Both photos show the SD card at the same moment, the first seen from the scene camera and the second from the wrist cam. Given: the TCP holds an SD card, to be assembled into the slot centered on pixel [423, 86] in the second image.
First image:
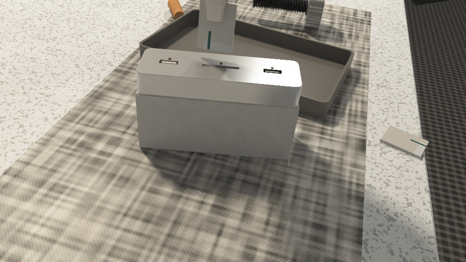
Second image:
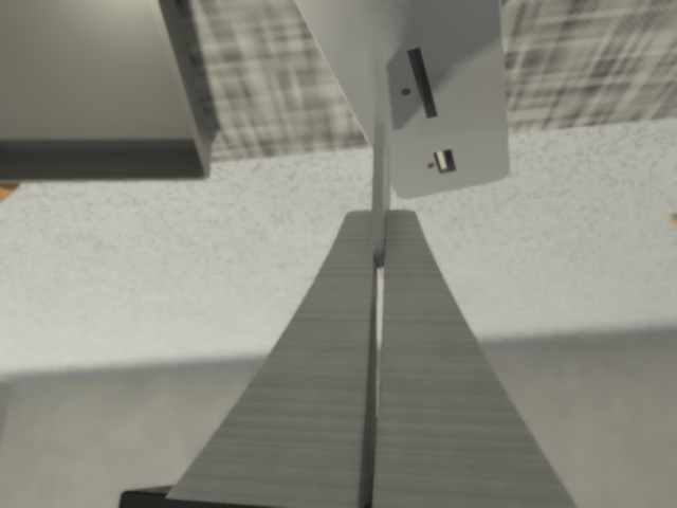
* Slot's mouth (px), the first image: (220, 66)
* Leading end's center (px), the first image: (214, 49)
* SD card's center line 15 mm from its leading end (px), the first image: (216, 28)
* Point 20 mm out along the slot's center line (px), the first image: (222, 38)
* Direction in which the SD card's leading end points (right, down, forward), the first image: [-0.11, 0.84, 0.53]
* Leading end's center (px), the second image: (383, 134)
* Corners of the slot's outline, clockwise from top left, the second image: (406, 50), (419, 47), (438, 116), (427, 118)
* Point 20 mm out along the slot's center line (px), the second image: (434, 162)
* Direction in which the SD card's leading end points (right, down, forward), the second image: [0.05, -0.93, 0.36]
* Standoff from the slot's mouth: 6.3 mm
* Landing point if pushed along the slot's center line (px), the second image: (381, 112)
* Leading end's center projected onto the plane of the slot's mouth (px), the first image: (213, 57)

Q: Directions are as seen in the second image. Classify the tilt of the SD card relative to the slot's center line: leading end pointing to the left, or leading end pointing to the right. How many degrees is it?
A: Right, 6°

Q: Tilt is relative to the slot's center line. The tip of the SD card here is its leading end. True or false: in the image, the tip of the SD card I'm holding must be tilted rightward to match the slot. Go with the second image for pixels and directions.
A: False

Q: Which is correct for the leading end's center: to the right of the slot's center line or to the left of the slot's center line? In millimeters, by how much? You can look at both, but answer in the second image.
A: Left, 10.4 mm

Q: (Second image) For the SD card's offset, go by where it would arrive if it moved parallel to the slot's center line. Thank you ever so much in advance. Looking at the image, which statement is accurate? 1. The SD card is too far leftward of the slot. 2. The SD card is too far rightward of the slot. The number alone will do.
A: 1

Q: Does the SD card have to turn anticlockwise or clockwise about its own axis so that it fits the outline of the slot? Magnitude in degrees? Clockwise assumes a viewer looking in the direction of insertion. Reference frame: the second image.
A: Anticlockwise, 10°

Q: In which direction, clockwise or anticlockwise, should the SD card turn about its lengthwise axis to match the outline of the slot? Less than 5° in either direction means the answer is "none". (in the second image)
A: Anticlockwise

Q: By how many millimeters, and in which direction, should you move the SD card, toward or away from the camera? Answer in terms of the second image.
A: 6.9 mm toward the camera

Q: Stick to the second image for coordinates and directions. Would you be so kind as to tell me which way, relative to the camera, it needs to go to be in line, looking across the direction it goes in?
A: Toward the camera
